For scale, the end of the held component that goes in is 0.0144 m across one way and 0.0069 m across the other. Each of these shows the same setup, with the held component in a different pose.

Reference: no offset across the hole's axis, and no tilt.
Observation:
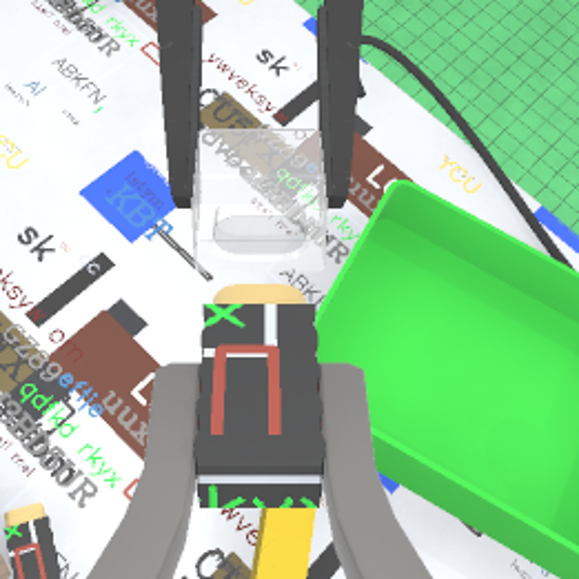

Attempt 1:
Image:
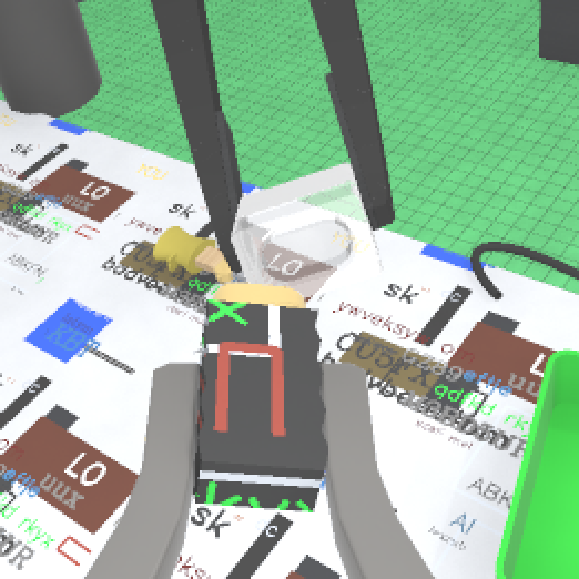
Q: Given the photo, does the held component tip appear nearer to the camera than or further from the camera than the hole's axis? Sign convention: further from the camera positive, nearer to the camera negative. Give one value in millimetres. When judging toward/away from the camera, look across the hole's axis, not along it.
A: 3.6

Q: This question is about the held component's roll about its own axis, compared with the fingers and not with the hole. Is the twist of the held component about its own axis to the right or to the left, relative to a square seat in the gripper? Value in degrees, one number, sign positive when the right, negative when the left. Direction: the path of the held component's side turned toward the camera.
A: 7

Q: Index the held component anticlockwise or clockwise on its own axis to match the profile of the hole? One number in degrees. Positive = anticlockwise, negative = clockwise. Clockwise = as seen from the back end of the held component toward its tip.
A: 27

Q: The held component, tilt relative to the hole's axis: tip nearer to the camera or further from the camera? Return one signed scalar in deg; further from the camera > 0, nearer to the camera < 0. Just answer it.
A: -22

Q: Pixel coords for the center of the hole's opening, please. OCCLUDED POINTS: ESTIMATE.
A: x=306, y=254

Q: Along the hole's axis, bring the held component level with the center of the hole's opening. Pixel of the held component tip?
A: x=262, y=271

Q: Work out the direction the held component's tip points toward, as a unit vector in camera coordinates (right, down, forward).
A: [0.00, -0.62, 0.79]

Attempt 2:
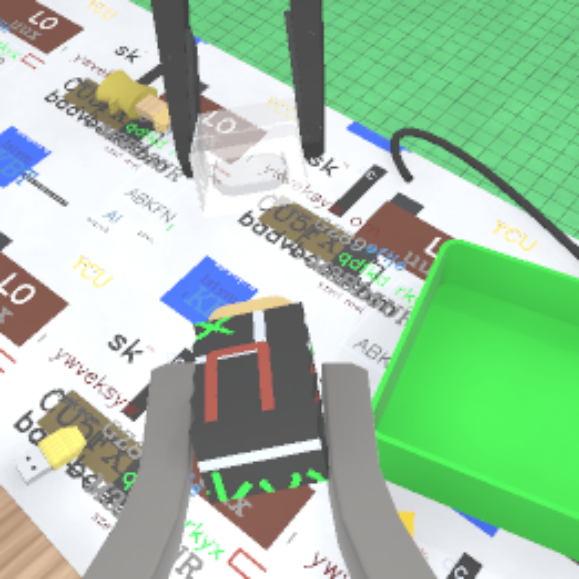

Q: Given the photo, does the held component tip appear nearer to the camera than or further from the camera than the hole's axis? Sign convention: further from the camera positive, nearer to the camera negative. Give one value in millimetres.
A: 1.1

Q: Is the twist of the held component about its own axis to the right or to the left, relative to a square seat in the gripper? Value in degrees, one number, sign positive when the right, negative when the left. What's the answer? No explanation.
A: -12

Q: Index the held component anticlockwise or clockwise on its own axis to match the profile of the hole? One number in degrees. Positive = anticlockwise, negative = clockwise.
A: -1

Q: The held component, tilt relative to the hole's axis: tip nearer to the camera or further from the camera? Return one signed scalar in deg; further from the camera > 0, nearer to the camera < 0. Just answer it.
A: 1

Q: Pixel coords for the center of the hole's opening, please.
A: x=249, y=177

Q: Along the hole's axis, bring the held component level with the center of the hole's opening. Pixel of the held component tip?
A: x=258, y=182

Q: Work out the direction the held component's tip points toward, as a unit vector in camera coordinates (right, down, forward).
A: [-0.04, -0.43, 0.90]

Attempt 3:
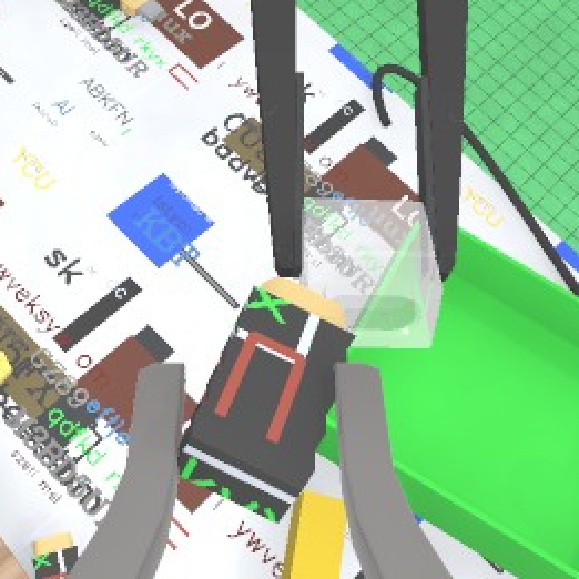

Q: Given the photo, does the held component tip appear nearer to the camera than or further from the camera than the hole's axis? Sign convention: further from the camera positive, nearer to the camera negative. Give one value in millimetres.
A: -11.6

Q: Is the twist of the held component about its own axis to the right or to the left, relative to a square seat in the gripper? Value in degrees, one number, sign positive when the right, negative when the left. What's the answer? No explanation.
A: 20

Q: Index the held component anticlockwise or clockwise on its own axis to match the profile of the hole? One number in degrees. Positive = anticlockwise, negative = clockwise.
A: 18

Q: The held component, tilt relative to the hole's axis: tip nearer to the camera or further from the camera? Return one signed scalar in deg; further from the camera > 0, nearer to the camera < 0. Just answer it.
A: 3

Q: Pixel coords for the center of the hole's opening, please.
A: x=371, y=316

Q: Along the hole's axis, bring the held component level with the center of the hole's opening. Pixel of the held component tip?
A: x=302, y=269

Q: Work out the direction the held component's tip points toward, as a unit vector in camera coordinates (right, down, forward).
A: [0.29, -0.58, 0.76]

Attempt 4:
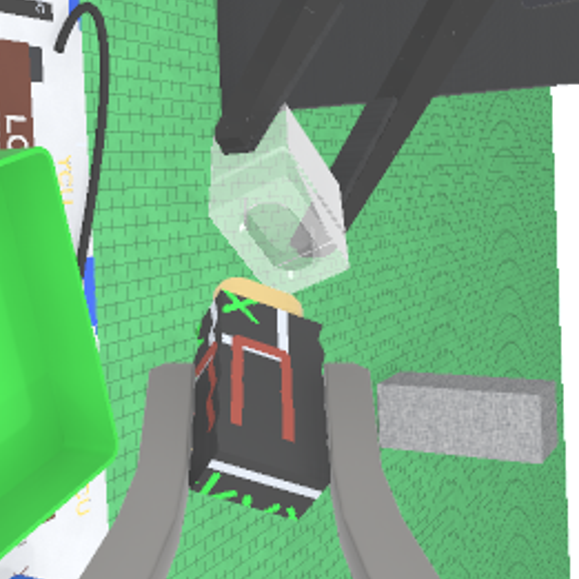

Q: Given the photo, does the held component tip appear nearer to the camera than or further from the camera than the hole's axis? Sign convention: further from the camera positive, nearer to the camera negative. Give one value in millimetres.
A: 2.0

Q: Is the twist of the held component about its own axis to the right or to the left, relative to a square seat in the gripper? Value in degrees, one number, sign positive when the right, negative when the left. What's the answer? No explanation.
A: 26

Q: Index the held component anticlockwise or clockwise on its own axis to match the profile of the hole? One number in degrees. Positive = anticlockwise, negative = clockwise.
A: -34

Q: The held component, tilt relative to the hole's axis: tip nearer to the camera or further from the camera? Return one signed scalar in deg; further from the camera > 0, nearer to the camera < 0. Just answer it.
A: 0

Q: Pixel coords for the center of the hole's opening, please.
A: x=280, y=241

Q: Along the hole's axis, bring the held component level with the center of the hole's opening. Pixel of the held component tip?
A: x=257, y=251

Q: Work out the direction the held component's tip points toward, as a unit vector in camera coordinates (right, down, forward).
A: [-0.01, -0.61, 0.79]

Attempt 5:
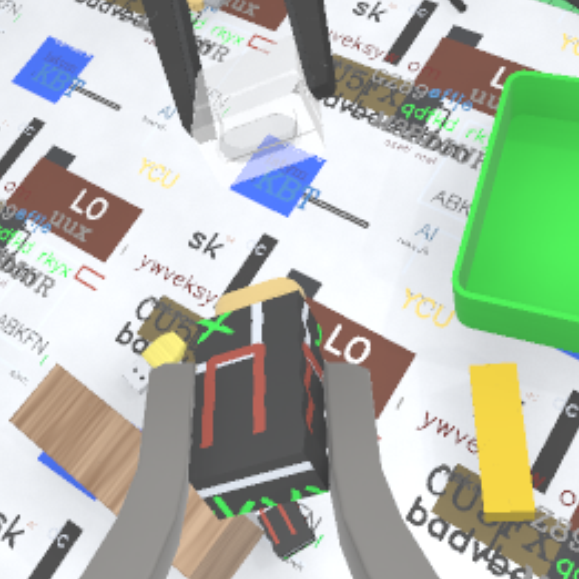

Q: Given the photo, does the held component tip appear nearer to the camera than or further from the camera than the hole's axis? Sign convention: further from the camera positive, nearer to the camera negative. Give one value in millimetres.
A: -0.1

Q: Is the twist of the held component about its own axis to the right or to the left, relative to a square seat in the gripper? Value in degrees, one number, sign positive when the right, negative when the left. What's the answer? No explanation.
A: -24

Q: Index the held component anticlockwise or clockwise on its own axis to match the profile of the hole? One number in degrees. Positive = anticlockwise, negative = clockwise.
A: 0

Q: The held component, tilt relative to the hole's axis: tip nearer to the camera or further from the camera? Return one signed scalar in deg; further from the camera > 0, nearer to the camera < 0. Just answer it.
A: 0

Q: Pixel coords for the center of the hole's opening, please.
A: x=258, y=141

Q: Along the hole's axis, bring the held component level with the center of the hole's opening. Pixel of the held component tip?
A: x=258, y=141

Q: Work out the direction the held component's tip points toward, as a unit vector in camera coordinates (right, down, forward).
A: [0.00, -0.62, 0.79]
